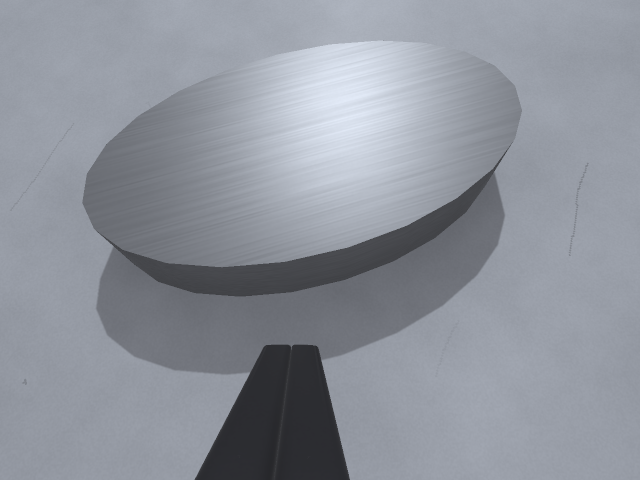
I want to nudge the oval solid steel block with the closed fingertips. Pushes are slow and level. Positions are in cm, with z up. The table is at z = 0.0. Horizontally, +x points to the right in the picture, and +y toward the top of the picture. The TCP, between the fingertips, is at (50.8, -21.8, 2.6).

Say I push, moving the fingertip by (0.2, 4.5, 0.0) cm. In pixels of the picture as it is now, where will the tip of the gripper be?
(302, 204)

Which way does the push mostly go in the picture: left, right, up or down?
up

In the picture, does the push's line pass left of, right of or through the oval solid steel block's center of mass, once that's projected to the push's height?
Through it

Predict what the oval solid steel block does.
It slides along with almost no turn.
